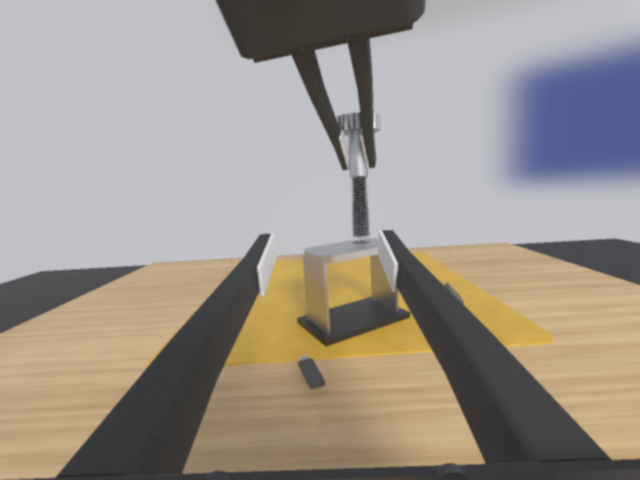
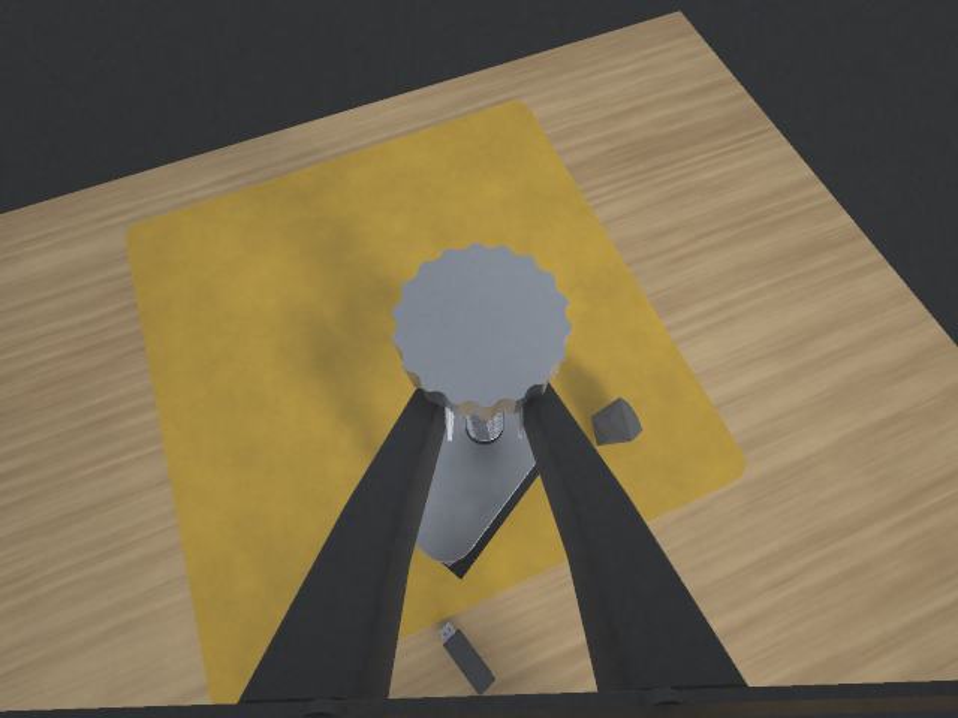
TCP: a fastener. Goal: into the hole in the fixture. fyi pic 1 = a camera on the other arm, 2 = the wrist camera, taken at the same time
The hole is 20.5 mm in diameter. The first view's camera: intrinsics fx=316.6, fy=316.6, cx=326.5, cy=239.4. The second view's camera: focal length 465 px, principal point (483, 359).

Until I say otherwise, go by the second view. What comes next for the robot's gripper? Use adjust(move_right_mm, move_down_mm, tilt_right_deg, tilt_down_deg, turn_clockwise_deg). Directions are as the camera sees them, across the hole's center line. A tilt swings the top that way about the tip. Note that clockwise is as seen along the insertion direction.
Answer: adjust(-0.1, -0.1, 0, 0, 0)

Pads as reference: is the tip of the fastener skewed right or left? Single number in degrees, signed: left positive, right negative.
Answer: 0.0
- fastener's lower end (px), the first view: (361, 236)
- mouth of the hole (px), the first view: (361, 242)
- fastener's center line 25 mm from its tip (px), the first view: (360, 213)
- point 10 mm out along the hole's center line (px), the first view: (361, 233)
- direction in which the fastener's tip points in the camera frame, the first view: [0.06, 0.98, 0.17]
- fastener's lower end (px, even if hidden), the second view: (484, 422)
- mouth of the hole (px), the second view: (484, 425)
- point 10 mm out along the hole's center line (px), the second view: (484, 421)
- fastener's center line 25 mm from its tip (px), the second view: (484, 410)
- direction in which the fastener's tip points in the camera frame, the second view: [0.01, 0.35, 0.94]
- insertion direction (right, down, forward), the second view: [0.01, 0.35, 0.94]
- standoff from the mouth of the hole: 7 mm
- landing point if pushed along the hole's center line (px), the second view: (484, 425)
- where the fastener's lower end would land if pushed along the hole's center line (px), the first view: (361, 242)

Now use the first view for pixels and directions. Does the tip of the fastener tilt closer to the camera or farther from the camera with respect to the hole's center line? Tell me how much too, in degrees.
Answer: 0.2° closer
